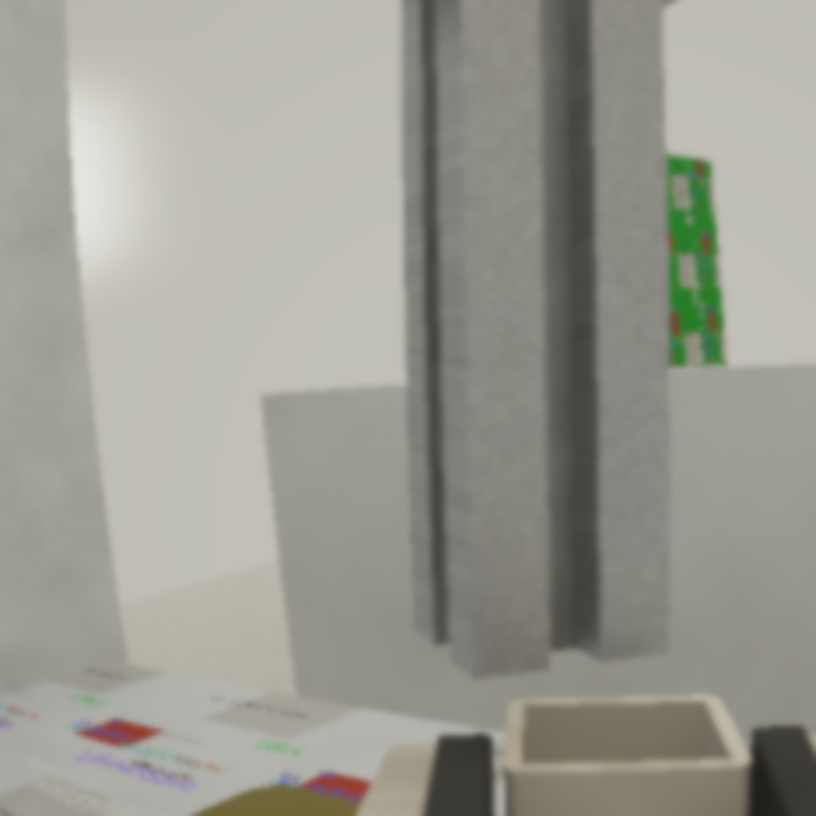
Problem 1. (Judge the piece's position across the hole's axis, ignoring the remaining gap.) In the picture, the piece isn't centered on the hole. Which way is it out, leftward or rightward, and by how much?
Leftward, 9 mm

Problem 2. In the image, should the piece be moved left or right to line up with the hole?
Right

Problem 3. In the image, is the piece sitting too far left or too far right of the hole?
Left
